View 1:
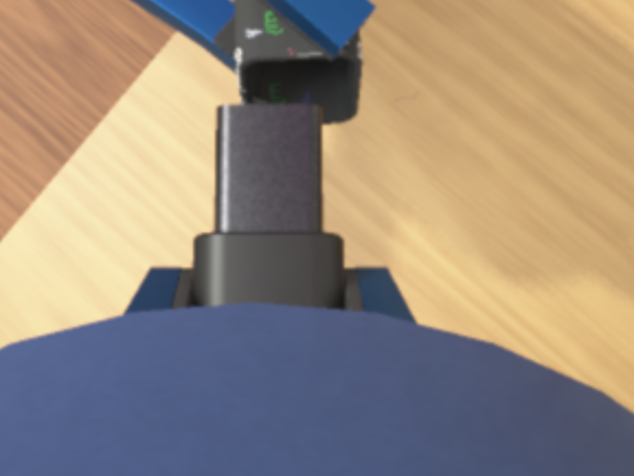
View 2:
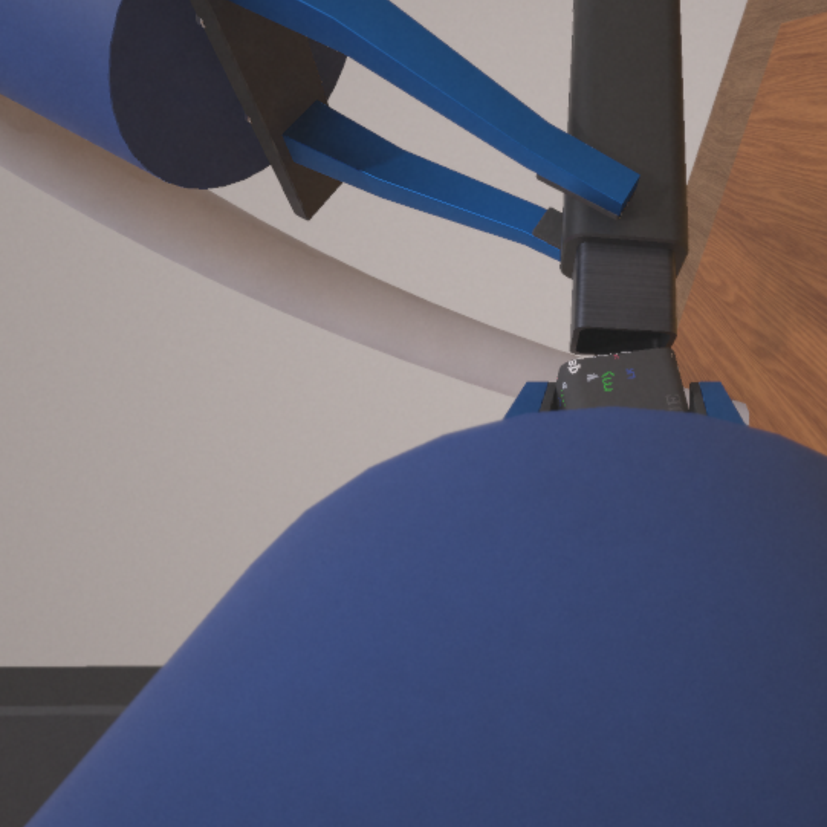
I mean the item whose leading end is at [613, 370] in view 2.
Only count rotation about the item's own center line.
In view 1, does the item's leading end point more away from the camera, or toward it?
toward
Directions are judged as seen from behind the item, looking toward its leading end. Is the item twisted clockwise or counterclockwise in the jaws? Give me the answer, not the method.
clockwise
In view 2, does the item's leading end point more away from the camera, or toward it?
away
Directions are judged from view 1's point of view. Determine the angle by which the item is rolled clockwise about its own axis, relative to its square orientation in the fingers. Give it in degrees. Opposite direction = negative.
-10
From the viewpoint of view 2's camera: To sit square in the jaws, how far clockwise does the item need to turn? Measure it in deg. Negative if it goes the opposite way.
-10
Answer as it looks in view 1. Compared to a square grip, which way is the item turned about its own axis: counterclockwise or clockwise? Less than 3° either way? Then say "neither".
counterclockwise
